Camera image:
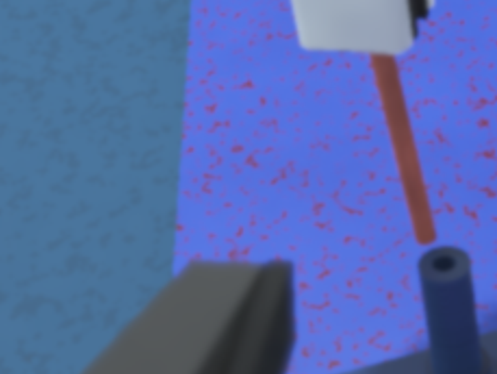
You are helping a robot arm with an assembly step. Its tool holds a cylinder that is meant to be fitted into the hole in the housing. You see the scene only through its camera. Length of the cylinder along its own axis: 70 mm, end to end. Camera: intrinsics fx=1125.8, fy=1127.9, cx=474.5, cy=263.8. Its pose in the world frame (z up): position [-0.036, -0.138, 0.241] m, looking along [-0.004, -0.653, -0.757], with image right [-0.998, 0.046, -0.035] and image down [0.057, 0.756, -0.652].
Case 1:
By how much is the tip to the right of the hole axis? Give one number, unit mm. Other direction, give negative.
-3.1
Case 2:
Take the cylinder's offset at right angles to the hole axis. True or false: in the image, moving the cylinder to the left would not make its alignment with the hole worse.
False
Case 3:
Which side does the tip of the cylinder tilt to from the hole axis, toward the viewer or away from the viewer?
Away
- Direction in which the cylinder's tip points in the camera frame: [0.15, 0.71, 0.69]
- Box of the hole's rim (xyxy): [432, 255, 456, 271]
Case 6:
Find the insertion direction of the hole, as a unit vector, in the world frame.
[-0.04, 0.14, -0.99]
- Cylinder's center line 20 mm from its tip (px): (409, 168)
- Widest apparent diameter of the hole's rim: 25 px
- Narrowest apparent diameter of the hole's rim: 16 px
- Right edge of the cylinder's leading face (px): (437, 235)
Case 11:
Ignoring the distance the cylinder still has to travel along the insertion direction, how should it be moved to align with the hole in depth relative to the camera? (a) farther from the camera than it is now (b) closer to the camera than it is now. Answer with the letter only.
b
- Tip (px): (426, 238)
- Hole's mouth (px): (444, 263)
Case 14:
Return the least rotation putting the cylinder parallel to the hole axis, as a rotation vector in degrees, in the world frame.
[2, -4, -1]
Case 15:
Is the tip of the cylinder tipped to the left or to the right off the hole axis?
Right
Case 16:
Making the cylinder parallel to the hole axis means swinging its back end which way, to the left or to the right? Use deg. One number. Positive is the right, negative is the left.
4
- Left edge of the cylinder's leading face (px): (415, 240)
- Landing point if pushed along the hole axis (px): (427, 245)
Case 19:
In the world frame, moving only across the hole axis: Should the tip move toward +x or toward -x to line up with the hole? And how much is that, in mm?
3.6 mm -x
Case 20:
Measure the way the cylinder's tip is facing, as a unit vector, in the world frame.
[-0.11, 0.10, -0.99]
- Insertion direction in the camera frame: [0.08, 0.75, 0.66]
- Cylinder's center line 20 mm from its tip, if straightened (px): (416, 164)
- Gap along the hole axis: 2.2 mm
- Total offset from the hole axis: 7.4 mm
